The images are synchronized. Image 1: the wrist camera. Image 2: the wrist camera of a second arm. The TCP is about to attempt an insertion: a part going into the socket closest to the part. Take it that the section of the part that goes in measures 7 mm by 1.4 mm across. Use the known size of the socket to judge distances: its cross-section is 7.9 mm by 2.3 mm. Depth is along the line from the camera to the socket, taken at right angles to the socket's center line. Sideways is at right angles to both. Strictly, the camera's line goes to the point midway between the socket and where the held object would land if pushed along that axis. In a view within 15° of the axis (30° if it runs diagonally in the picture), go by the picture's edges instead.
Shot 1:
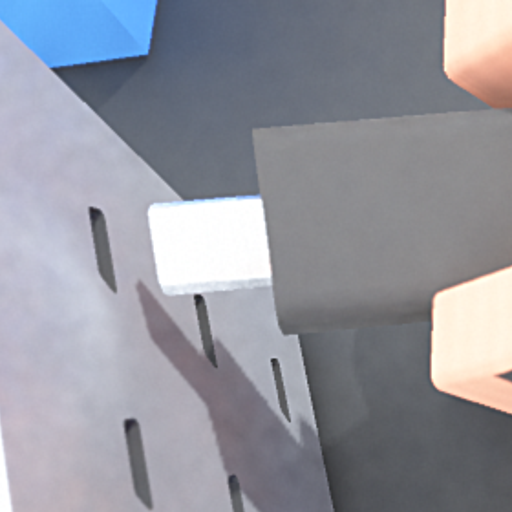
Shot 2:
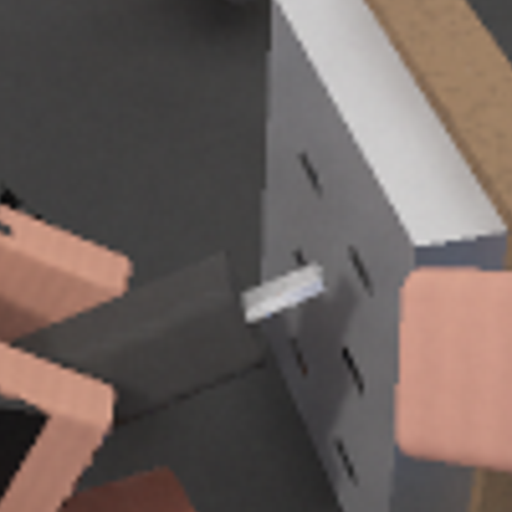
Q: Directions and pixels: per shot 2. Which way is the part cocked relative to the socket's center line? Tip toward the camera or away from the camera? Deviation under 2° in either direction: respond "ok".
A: Toward
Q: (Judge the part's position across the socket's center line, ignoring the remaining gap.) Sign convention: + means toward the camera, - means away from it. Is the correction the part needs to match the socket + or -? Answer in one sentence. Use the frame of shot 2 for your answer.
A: The correction is +.
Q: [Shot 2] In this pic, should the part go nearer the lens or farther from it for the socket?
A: Nearer
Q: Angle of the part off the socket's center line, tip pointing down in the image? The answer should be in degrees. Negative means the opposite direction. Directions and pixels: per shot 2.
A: -13
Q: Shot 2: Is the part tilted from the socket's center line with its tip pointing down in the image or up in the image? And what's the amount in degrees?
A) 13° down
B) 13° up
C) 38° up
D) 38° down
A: B
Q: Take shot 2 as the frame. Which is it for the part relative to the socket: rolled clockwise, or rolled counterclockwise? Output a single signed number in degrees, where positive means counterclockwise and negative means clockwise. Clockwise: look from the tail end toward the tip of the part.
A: +24
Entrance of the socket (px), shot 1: (102, 247)
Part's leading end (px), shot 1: (156, 249)
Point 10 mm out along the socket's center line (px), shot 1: (205, 198)
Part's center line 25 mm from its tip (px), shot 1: (458, 221)
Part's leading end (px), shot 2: (321, 275)
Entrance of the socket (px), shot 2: (361, 269)
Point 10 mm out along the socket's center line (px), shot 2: (276, 284)
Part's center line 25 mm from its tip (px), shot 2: (117, 360)
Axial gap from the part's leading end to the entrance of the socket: 4.2 mm
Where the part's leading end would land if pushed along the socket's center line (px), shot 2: (356, 269)
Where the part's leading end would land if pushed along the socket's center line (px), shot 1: (113, 268)
